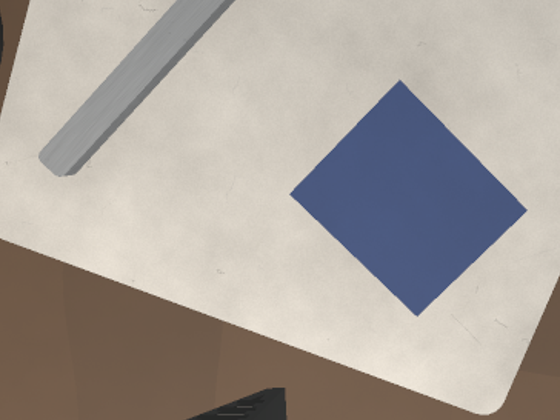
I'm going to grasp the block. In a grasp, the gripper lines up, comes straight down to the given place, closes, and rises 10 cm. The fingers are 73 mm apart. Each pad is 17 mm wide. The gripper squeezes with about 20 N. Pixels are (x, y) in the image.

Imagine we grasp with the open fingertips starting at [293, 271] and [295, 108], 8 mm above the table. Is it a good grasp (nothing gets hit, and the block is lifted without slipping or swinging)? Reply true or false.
false
